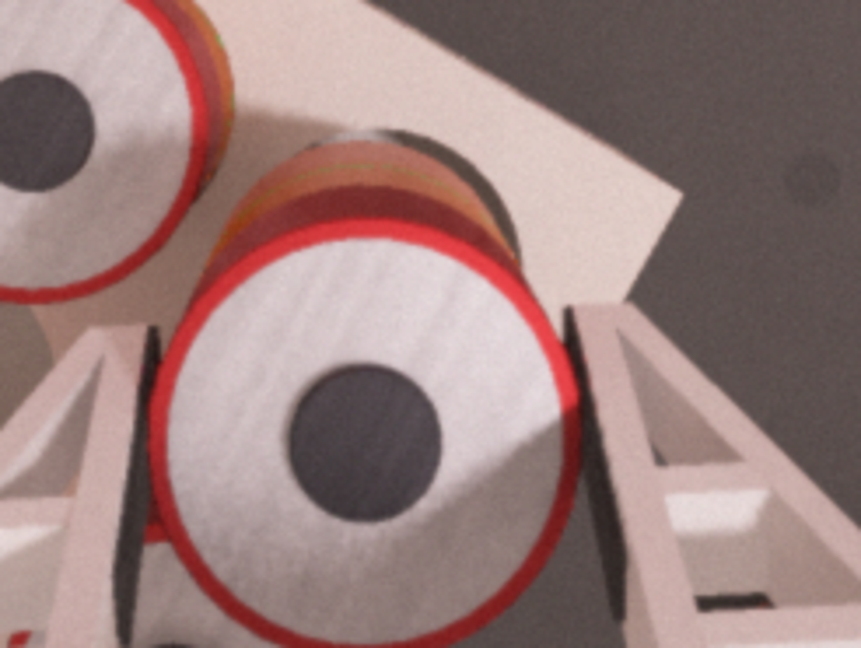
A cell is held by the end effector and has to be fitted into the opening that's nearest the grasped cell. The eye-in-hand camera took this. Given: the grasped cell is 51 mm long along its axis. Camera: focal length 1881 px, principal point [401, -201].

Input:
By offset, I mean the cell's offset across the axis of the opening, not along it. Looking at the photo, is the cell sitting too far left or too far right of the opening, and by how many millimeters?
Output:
Too far left, 2 mm
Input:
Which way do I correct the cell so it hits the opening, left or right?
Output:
right
